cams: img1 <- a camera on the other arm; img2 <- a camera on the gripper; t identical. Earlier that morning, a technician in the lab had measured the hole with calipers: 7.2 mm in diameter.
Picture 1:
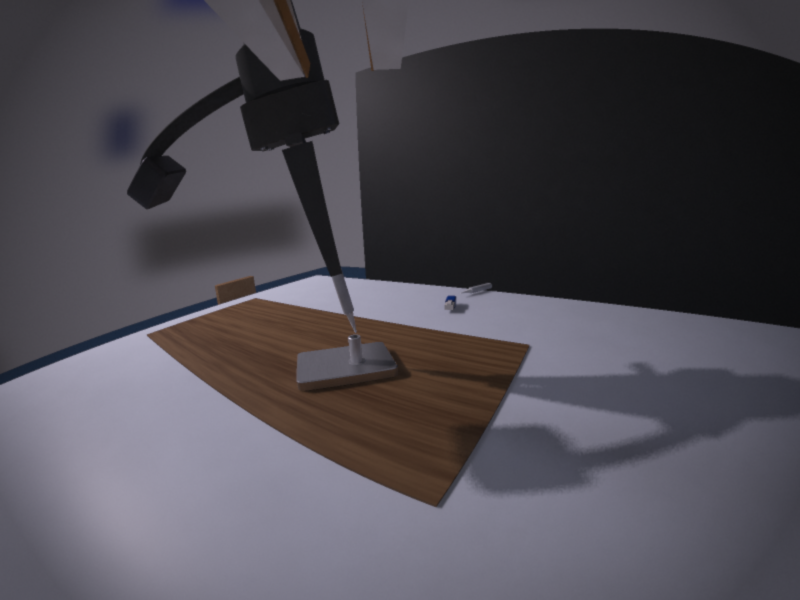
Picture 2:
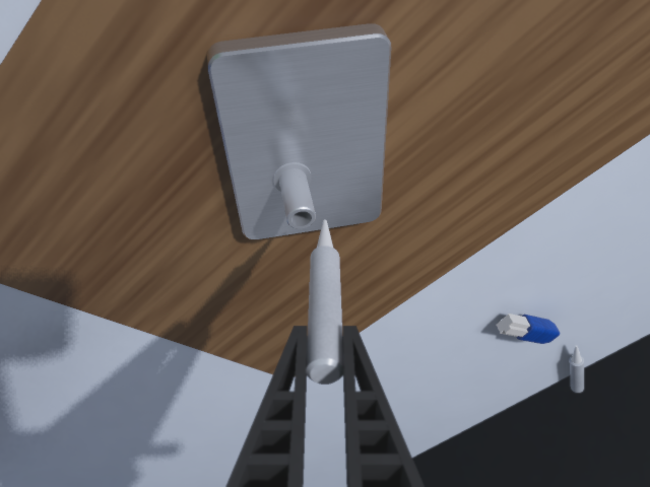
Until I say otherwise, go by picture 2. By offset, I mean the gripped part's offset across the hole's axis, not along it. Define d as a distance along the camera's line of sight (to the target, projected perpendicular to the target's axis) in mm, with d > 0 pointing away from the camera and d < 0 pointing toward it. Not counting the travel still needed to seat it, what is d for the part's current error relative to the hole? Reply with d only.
4
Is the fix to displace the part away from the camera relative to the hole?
No
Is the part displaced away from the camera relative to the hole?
Yes
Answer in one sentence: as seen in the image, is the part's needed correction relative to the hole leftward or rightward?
Its needed correction is leftward.
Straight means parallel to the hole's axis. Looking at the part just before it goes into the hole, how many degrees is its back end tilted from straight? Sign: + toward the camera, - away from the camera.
+14°
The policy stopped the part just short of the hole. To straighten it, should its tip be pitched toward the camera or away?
Its tip should be pitched toward the camera.
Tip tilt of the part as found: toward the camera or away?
As found, the tip is tilted 14° away from the camera.
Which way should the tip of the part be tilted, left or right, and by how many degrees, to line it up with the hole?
Left, 8 degrees
